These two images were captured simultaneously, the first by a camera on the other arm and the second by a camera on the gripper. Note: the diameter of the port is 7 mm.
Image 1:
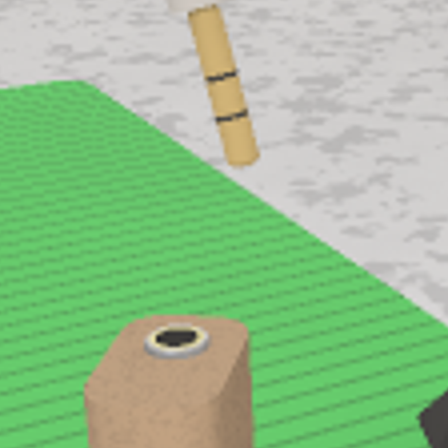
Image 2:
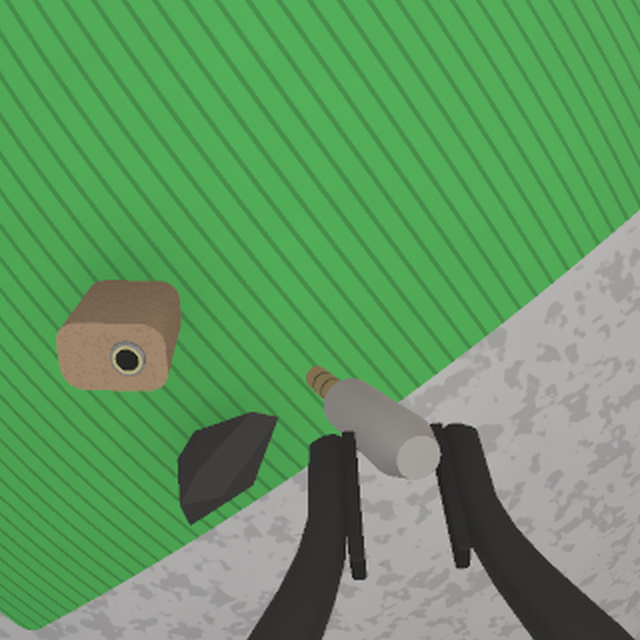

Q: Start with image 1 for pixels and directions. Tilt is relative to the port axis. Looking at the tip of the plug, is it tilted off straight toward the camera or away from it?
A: Toward
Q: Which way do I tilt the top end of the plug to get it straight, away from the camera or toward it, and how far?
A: Toward the camera, 12 degrees
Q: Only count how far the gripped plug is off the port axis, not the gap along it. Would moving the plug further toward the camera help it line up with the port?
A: Yes
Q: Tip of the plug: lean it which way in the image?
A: Left
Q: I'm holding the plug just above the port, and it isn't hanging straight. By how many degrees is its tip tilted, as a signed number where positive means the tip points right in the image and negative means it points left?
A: 12°
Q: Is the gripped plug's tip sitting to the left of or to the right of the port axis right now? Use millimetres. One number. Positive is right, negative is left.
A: 13.5
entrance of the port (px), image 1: [176, 337]
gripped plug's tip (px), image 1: [245, 164]
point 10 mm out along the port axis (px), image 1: [172, 280]
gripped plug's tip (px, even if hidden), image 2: [316, 377]
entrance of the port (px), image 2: [127, 360]
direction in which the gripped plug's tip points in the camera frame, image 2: [-0.39, 0.07, 0.92]
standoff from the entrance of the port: 11.2 mm
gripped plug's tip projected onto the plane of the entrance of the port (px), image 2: [312, 359]
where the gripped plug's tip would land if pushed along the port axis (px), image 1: [247, 220]
